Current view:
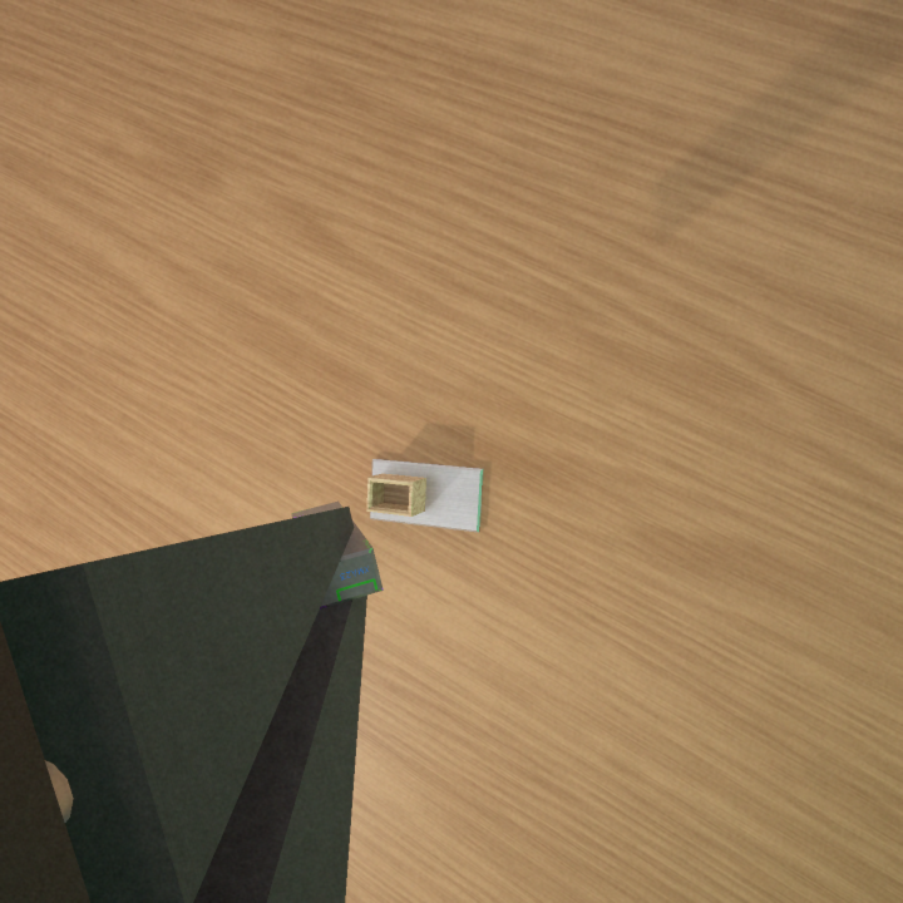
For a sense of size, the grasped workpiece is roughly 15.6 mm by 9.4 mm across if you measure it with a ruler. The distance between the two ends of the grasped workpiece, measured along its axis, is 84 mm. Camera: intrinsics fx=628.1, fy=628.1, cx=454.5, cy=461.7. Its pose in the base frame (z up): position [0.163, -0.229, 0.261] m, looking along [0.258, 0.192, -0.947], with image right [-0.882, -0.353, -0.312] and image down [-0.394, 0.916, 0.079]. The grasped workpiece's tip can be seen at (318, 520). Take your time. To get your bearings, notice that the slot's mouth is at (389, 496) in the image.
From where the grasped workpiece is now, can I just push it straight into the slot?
Not yet. Tilt the grasped workpiece's rear end 9° up in the image and 33° farther from the camera, pivoting on its tip. Turn it 16° clockwise, as seen from its rear end. Shift the grasped workpiece 1.0 mm farther from the camera. Then slide it straight in.
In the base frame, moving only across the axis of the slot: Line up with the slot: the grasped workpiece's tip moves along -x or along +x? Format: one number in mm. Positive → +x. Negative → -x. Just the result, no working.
1.0
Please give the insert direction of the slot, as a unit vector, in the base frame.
[0.00, 0.00, -1.00]
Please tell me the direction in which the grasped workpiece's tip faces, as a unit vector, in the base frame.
[0.51, 0.23, -0.83]
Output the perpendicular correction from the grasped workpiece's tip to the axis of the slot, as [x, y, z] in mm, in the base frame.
[1.0, 0.4, 0.0]
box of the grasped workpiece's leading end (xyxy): [294, 503, 342, 537]
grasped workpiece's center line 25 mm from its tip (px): (323, 532)
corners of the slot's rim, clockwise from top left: (371, 482), (408, 486), (407, 511), (370, 507)
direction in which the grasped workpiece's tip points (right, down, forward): [-0.27, -0.06, 0.96]
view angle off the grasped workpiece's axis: 9°
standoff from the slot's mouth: 59.9 mm
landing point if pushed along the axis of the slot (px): (391, 496)
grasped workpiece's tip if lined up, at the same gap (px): (315, 520)
